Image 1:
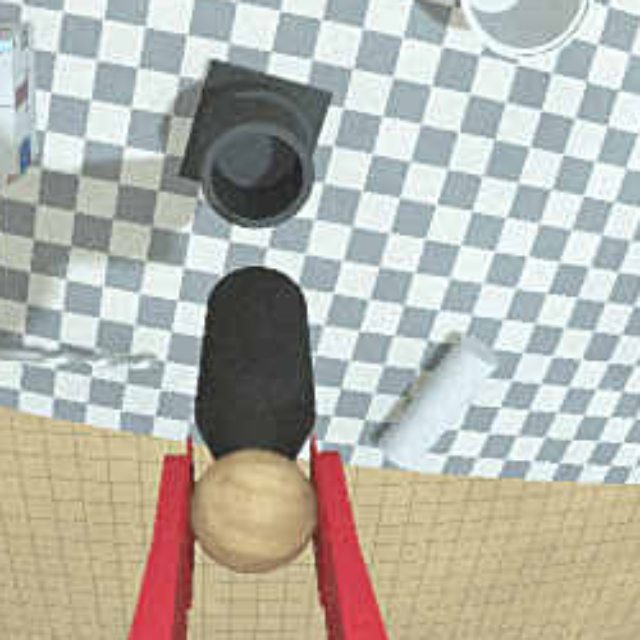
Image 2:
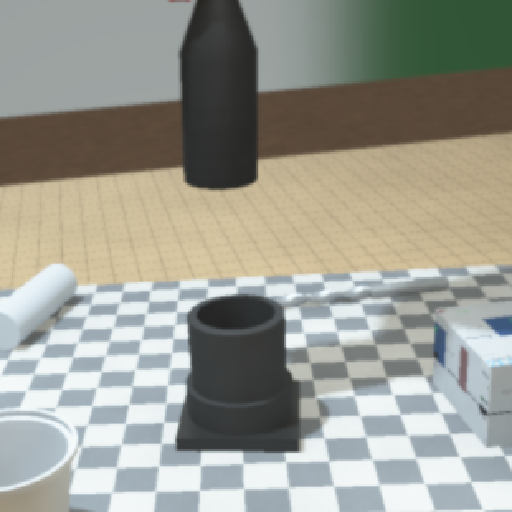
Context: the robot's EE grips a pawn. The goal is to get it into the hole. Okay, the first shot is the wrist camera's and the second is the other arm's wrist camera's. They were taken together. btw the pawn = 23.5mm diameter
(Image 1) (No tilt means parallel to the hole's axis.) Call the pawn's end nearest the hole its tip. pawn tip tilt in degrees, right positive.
2
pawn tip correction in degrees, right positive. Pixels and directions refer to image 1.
-2
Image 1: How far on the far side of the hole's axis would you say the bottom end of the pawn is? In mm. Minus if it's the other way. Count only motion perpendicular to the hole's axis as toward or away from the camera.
+18.0
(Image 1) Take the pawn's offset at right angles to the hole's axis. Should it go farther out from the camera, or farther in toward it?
Farther in toward the camera, 18.0 mm.
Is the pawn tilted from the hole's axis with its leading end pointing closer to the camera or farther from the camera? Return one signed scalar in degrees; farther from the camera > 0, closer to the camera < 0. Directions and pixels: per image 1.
0
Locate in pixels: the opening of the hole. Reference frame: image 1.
[257, 177]
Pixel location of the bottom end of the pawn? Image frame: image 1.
[256, 309]
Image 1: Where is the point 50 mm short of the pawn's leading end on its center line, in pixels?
[254, 447]
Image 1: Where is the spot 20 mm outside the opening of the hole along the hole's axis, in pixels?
[259, 207]
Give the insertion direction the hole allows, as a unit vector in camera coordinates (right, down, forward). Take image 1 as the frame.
[-0.02, -0.34, 0.94]
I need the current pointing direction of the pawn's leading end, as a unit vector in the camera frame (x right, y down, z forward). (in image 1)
[0.01, -0.34, 0.94]
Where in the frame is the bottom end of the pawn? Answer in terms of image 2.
[220, 180]
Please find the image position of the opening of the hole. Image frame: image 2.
[235, 312]
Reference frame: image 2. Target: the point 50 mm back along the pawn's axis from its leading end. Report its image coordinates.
[217, 16]
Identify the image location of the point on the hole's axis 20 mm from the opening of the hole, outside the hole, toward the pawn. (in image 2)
[232, 253]
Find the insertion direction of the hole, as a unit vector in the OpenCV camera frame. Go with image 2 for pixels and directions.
[0.08, 0.92, 0.38]
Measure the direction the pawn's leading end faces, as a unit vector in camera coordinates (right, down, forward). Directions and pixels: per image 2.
[0.04, 0.93, 0.38]
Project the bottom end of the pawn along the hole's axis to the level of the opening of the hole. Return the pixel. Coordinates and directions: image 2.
[226, 291]
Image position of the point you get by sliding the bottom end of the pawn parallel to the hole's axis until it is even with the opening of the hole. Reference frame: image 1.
[253, 238]
